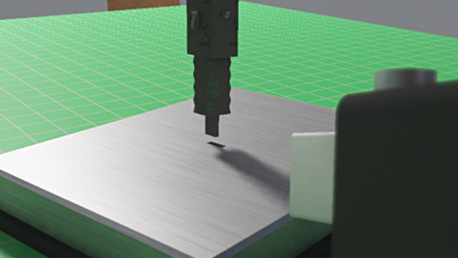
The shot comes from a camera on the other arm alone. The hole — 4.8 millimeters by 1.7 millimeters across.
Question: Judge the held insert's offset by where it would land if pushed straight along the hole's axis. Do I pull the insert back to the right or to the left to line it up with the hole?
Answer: right

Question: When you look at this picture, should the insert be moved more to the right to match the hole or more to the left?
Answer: right

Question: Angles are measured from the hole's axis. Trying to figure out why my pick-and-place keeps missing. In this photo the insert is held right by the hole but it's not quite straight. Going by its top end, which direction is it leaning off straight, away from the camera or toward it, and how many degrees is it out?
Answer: Away from the camera, 6°

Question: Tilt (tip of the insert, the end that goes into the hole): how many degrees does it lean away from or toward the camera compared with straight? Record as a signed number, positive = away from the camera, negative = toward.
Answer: -6°

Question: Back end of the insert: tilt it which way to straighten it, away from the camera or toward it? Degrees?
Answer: Toward the camera, 6°
